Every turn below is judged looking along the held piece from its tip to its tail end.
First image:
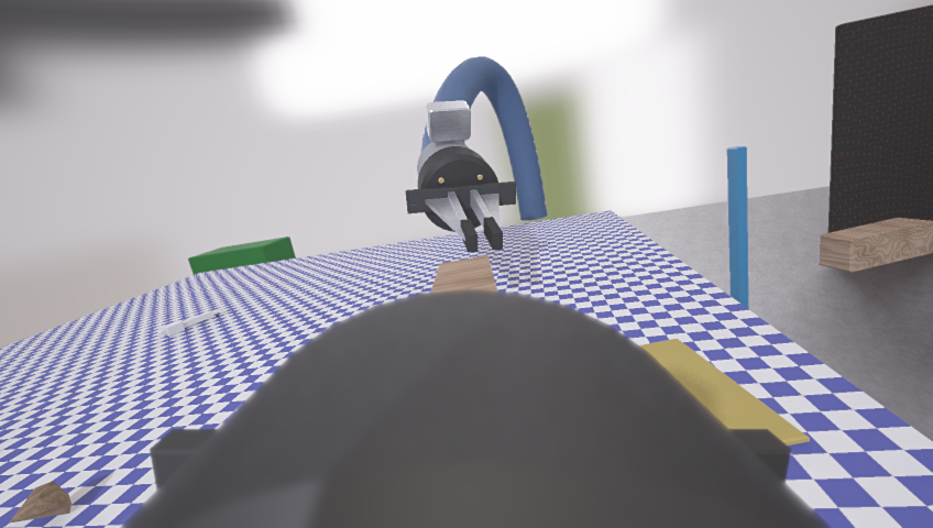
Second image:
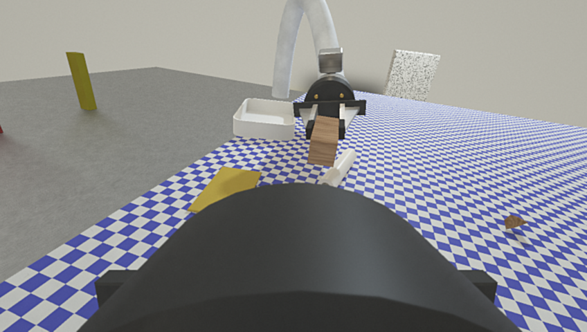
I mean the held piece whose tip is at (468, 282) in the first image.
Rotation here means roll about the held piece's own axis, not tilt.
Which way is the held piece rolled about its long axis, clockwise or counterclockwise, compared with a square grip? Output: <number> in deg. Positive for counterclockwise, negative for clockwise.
-10.2
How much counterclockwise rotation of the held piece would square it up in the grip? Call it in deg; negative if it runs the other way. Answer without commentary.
10.2
